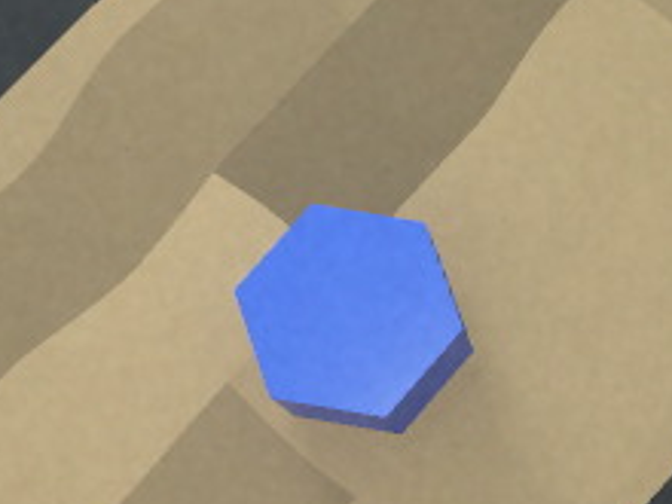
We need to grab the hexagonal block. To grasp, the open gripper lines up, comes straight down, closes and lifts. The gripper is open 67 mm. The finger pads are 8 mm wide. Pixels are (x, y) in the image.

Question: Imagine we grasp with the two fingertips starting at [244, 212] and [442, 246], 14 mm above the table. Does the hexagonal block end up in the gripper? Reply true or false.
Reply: false
